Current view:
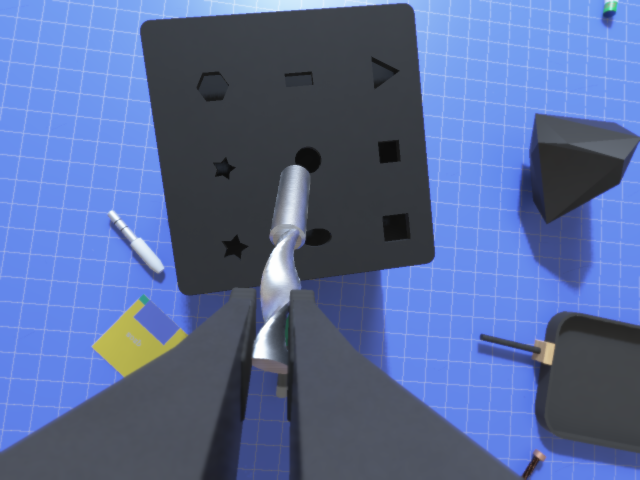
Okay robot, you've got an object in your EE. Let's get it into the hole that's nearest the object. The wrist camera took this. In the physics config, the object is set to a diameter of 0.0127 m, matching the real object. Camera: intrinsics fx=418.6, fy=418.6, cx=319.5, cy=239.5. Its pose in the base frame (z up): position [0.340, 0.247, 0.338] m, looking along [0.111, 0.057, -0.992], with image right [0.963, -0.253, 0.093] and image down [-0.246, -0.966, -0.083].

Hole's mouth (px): (308, 160)
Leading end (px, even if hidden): (295, 176)
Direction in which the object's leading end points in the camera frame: [0.03, -0.66, 0.75]

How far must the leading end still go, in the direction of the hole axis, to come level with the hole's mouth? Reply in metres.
Can't tell exactly from nearly end-on: about 0.0140 to 0.0350 m. A side view would settle it.
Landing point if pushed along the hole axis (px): (292, 180)

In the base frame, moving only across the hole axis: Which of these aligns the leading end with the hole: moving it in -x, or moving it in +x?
+x

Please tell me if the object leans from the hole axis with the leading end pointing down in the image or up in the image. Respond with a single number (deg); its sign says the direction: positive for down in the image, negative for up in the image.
-36

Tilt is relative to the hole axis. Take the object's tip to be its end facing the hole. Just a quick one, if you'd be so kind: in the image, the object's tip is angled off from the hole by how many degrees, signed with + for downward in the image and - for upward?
-36°

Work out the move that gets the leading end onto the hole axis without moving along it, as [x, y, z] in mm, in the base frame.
[9.8, 7.5, 1.5]

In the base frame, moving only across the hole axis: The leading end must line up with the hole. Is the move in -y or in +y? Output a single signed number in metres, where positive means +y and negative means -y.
0.0075

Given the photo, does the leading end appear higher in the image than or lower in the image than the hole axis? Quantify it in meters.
0.0098 m lower

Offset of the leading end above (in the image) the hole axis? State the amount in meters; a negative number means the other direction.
-0.0098

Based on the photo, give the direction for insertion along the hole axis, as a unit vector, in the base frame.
[0.02, 0.17, -0.99]

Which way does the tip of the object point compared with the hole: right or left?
Right
